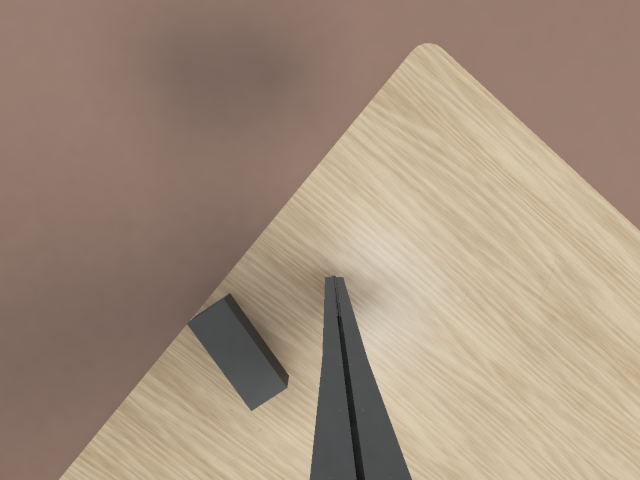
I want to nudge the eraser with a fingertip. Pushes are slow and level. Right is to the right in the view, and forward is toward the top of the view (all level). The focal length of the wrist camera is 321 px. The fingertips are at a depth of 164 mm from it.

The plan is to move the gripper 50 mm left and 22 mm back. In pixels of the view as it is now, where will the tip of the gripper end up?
[235, 331]

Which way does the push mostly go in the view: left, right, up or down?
left

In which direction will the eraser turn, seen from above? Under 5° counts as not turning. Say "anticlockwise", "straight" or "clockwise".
anticlockwise
